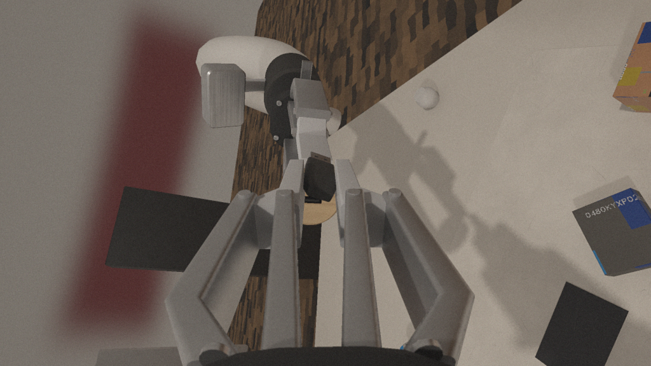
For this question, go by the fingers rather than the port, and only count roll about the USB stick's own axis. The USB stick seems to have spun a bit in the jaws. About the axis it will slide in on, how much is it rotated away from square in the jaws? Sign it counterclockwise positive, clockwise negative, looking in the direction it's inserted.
-20°
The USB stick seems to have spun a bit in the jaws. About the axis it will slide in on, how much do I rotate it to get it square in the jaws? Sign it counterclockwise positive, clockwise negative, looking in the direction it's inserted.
20°
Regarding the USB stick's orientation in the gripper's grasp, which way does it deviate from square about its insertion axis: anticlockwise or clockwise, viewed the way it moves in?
Clockwise
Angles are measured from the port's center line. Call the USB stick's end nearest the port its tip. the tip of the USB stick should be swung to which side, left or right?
left
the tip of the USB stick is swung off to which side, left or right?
right
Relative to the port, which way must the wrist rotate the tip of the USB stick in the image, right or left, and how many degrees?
Left, 8 degrees
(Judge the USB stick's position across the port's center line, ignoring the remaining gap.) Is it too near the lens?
Yes
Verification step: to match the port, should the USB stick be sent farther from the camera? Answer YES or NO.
YES
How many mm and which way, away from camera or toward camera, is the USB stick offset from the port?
26.8 mm toward the camera.
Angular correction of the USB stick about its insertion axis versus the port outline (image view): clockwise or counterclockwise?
counterclockwise
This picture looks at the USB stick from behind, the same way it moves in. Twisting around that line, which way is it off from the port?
Clockwise.
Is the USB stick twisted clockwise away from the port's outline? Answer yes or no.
Yes
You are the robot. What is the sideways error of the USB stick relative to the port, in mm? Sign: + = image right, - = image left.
+11.8 mm
